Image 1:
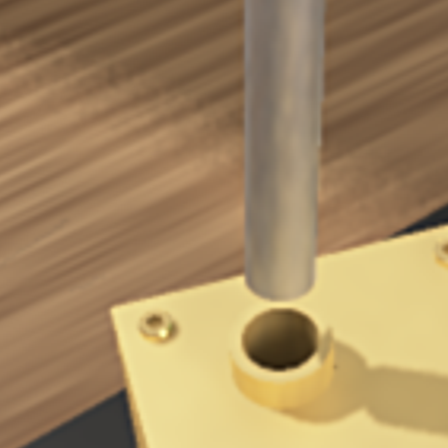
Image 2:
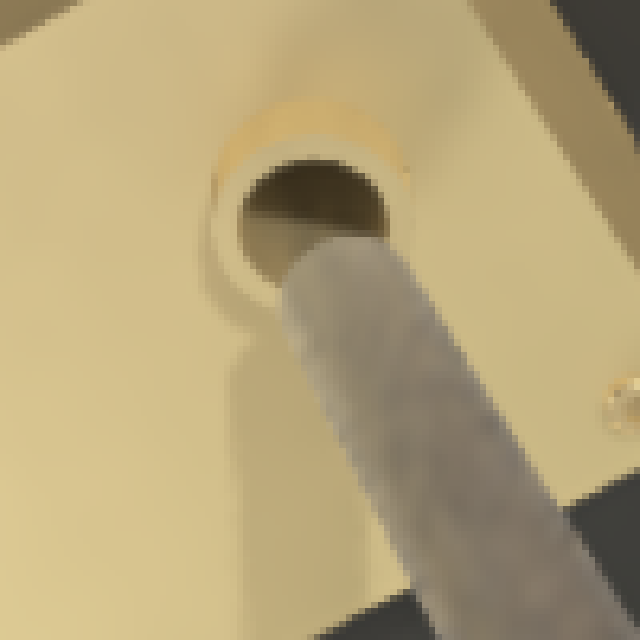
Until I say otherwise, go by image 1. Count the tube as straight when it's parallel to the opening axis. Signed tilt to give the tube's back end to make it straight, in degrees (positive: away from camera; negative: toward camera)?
-11°
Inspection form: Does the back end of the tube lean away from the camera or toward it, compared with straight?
The back end leans 11° away from the camera.
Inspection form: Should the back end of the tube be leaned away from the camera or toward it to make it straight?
The back end should be leaned 11° toward the camera.
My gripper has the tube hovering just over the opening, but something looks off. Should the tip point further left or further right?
Further right.
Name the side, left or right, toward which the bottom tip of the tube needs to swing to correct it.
right
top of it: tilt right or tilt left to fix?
left
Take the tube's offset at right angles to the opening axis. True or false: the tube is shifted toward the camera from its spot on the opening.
False
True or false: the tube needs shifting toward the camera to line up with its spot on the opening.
True
